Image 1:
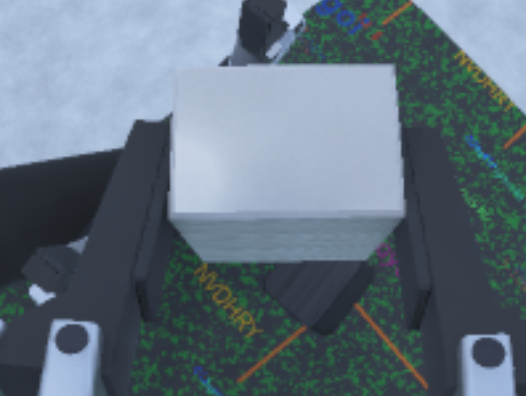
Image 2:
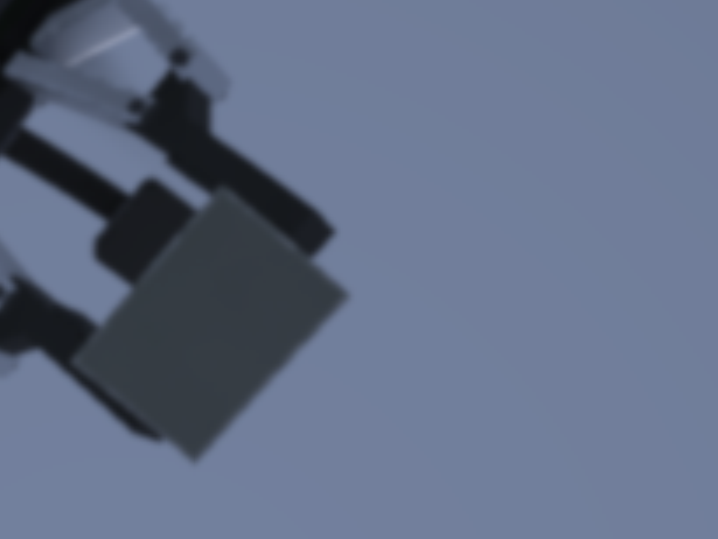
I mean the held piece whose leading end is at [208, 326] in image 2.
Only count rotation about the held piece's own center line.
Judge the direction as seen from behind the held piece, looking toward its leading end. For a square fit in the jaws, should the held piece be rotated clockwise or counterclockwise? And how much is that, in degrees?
clockwise, 2.5 deg

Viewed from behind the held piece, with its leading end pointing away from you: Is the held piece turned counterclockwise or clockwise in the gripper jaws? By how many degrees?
counterclockwise, 2.5 deg

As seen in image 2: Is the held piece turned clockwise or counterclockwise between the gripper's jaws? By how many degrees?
clockwise, 2.5 deg
